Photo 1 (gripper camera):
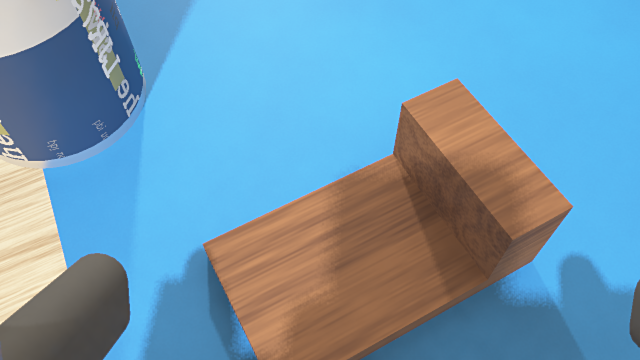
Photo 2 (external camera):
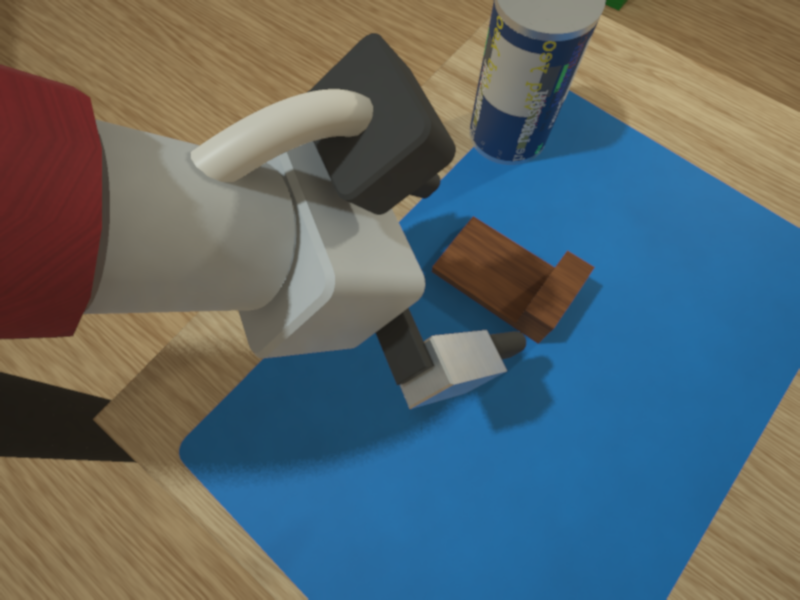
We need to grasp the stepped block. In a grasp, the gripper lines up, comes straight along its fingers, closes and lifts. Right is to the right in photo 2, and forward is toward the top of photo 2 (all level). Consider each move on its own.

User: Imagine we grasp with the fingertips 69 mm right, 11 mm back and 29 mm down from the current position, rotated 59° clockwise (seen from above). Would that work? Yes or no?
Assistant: Yes

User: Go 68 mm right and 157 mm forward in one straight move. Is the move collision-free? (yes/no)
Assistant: no
